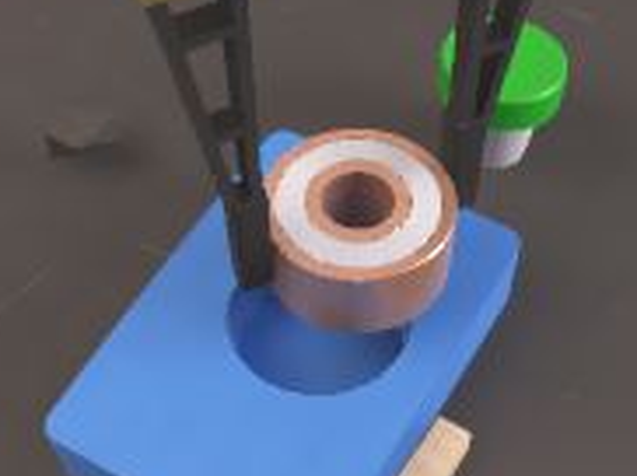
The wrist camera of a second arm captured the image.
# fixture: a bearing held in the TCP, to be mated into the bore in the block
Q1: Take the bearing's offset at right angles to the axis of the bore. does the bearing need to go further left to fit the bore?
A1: yes
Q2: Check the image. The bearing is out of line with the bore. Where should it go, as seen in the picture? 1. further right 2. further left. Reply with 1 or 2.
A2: 2
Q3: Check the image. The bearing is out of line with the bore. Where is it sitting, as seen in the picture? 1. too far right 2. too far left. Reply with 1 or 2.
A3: 1
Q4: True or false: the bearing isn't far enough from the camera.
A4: False
